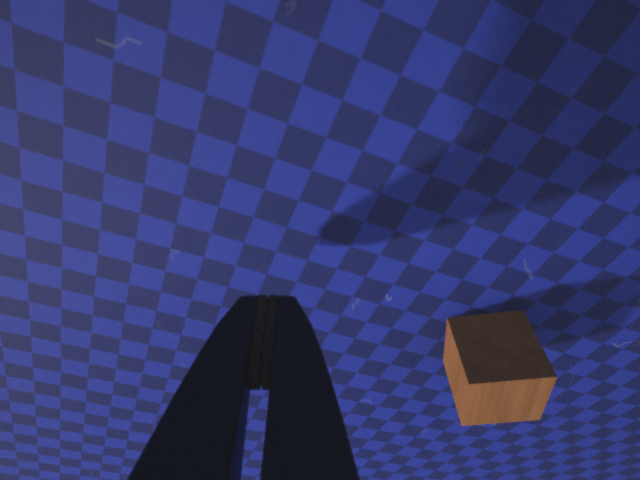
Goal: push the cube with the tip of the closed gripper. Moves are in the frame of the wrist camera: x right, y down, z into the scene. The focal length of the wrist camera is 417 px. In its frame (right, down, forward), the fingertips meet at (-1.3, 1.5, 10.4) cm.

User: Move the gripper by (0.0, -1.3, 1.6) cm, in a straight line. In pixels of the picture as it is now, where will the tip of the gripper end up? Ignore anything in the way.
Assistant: (274, 248)

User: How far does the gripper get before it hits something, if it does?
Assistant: About 1.5 cm
